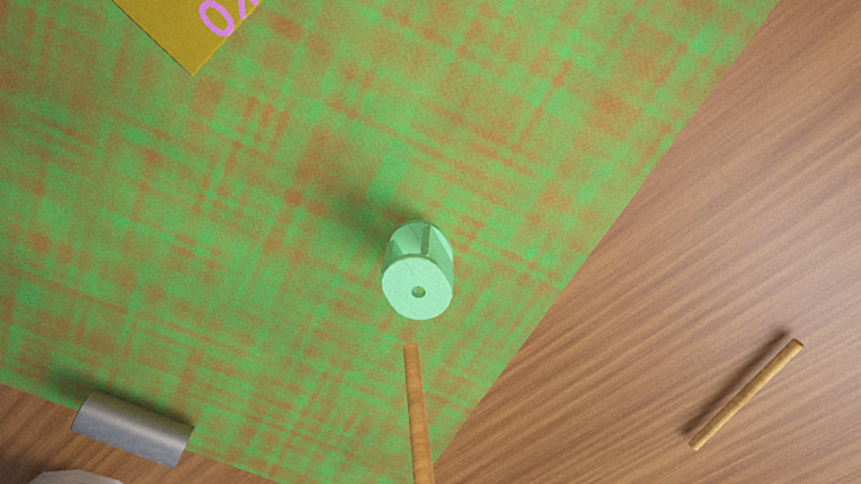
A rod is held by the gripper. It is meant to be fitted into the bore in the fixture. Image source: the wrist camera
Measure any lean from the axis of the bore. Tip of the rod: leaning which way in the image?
Left
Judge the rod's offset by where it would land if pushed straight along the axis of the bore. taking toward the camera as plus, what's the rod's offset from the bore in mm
+3.5 mm
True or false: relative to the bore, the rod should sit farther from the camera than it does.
True
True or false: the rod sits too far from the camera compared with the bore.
False
